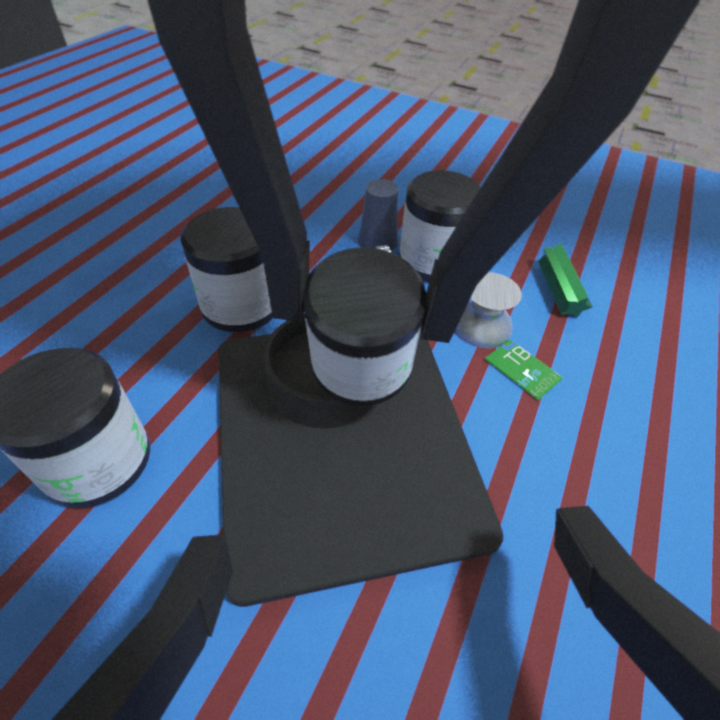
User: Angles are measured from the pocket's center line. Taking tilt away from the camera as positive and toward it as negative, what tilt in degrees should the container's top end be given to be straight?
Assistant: +11°

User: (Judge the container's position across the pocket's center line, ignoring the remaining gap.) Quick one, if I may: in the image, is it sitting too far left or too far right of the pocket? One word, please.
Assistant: right

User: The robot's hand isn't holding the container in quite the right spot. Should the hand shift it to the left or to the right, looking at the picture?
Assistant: It should shift it to the left.

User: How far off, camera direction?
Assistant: 8 mm too close to the camera.
